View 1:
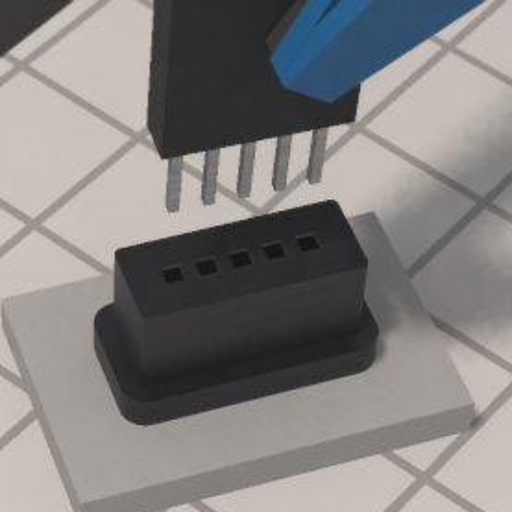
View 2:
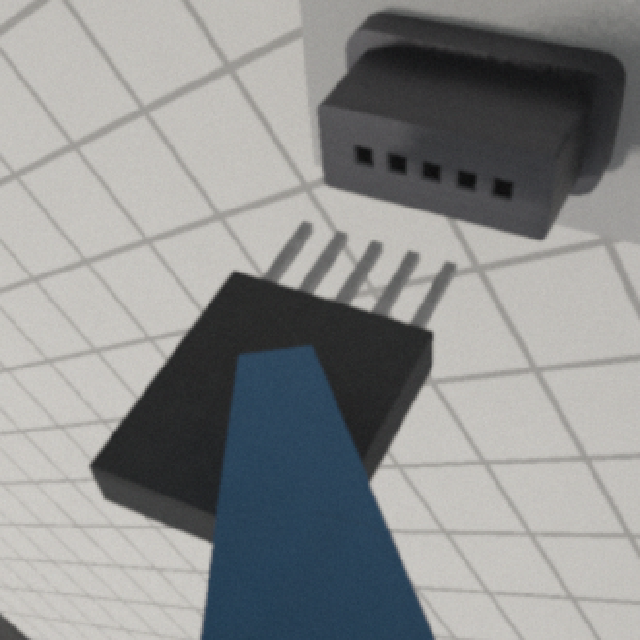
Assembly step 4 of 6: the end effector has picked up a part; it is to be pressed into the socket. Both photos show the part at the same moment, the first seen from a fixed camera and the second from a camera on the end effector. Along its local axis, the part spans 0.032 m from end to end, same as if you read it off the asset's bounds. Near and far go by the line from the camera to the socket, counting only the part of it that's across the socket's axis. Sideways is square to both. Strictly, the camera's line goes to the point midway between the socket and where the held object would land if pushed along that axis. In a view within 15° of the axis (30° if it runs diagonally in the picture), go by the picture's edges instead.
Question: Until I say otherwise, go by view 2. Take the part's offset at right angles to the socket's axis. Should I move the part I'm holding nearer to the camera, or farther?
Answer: I should move it nearer.
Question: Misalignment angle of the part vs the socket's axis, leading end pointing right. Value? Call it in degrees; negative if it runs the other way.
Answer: -2
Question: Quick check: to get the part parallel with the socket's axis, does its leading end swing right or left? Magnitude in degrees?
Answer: 2° right
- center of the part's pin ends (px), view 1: (243, 193)
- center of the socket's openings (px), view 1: (241, 257)
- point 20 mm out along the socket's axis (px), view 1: (252, 108)
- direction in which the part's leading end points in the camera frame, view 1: [-0.05, 0.55, 0.83]
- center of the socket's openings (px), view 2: (430, 172)
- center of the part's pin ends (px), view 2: (377, 245)
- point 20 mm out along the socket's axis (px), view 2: (335, 310)
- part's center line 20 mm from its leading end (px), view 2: (274, 408)
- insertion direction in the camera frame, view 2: [0.46, -0.72, 0.52]
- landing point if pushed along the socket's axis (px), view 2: (423, 180)
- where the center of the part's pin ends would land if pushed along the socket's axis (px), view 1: (237, 267)
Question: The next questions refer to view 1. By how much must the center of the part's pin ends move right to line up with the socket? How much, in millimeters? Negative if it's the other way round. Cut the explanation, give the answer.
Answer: +0.3
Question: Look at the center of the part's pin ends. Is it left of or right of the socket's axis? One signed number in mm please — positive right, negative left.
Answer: -0.3
